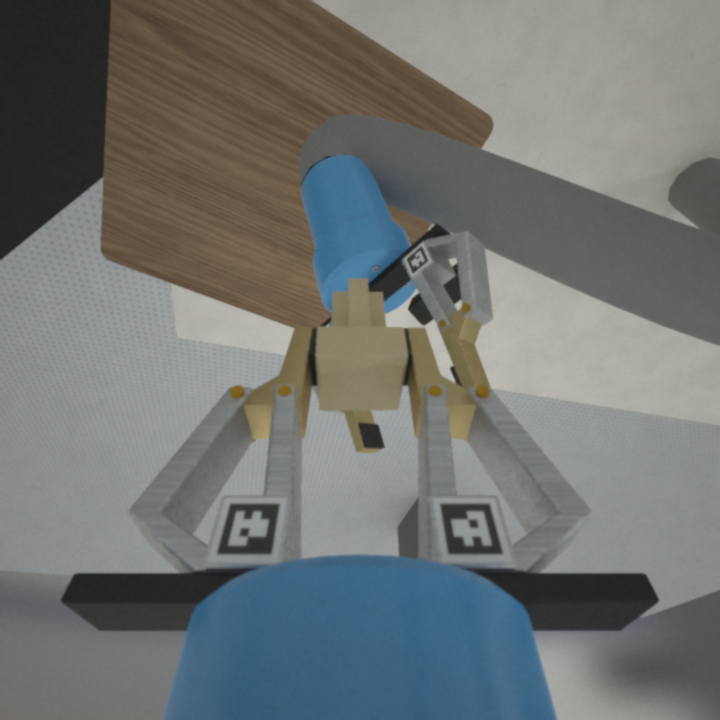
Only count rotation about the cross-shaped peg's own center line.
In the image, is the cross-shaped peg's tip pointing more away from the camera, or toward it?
away

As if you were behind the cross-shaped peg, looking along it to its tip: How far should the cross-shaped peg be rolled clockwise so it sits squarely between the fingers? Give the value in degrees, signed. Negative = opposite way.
-2.0

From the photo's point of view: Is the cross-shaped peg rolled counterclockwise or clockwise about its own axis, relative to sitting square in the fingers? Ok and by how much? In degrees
clockwise, 2.0 deg
